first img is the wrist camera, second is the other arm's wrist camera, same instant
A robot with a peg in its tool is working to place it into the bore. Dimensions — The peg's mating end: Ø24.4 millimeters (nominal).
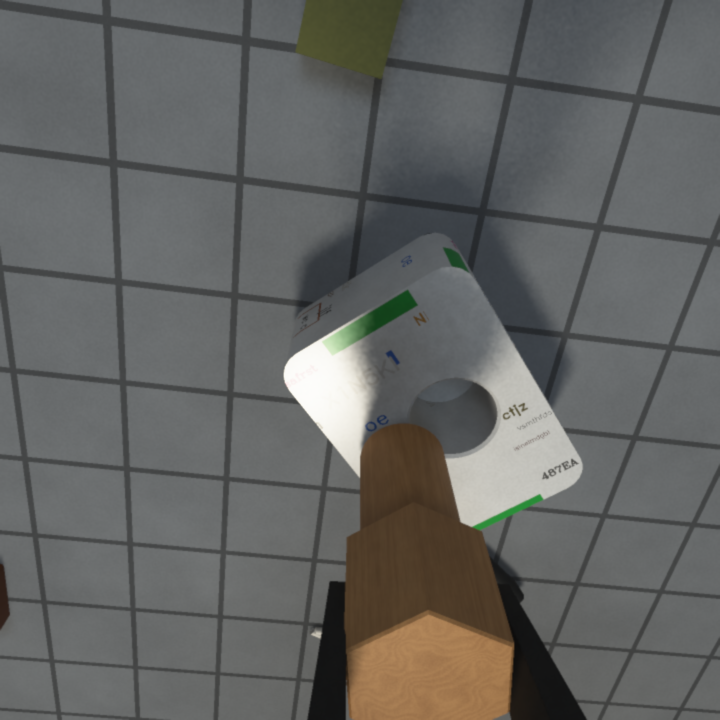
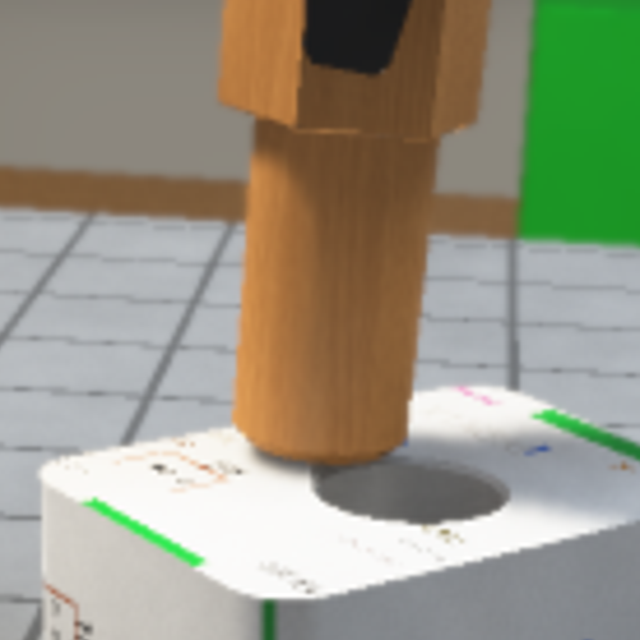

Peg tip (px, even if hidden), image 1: (401, 456)
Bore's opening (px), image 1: (453, 419)
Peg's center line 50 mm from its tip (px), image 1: (416, 581)
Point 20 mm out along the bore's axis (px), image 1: (465, 460)
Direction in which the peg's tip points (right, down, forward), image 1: [0.00, -0.40, 0.92]
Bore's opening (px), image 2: (410, 489)
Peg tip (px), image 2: (318, 440)
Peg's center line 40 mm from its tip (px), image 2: (345, 148)
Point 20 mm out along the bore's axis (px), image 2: (418, 343)
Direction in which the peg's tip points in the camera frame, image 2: [-0.10, 0.89, 0.44]
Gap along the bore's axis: 0.2 cm
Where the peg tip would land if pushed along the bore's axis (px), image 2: (318, 452)
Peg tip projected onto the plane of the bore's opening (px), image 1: (401, 453)

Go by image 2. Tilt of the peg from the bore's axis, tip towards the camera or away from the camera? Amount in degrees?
Towards, 0.8 degrees

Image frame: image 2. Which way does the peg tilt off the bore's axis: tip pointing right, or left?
Left

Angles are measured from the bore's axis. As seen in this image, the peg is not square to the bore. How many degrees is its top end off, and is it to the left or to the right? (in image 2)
3.0 degrees, to the right

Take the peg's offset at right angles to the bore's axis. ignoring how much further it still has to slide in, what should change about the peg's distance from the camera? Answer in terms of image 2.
make it closer

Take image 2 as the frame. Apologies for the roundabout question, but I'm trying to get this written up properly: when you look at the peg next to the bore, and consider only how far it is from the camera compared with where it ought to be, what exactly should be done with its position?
Move it closer to the camera
